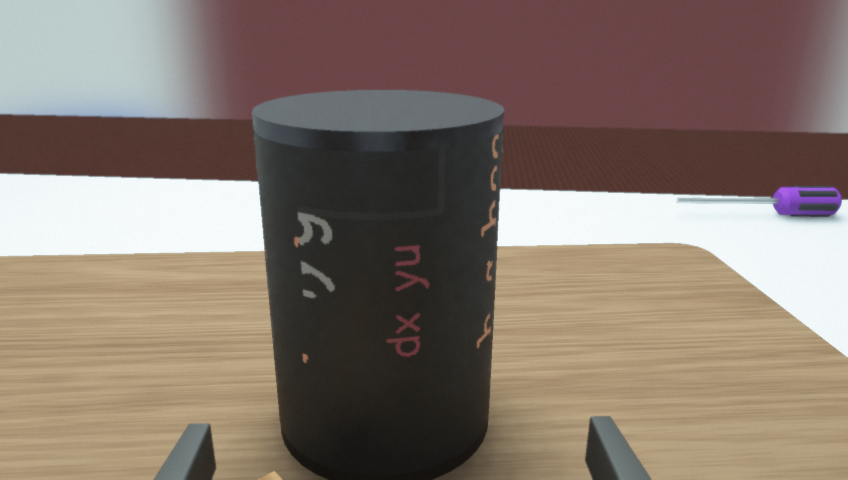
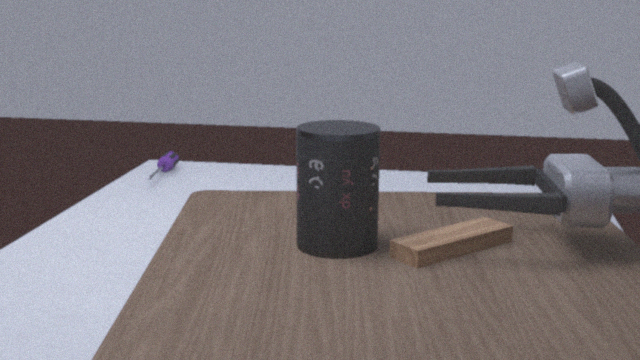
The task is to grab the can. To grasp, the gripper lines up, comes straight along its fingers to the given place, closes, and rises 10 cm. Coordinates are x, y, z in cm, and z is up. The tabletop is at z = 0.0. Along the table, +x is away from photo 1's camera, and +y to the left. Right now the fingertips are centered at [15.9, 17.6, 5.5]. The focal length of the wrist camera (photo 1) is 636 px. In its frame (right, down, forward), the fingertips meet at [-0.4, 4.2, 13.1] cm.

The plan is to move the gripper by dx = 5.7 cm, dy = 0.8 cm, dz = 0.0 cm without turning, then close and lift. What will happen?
It slips out as the fingers close.

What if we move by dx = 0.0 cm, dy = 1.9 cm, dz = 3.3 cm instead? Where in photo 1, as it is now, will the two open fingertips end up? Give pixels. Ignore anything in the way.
[91, 298] and [505, 294]

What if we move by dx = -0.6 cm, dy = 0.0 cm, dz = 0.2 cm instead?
[202, 457] and [595, 449]

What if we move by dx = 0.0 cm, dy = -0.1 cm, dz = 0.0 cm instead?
[216, 446] and [590, 439]

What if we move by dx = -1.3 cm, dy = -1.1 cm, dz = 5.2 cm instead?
[222, 229] and [706, 226]

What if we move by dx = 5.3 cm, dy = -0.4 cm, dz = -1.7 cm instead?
[289, 374] and [551, 370]

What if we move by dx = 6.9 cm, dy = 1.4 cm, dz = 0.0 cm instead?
[238, 296] and [489, 293]

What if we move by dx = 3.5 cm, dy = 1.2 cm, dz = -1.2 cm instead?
[212, 393] and [504, 388]
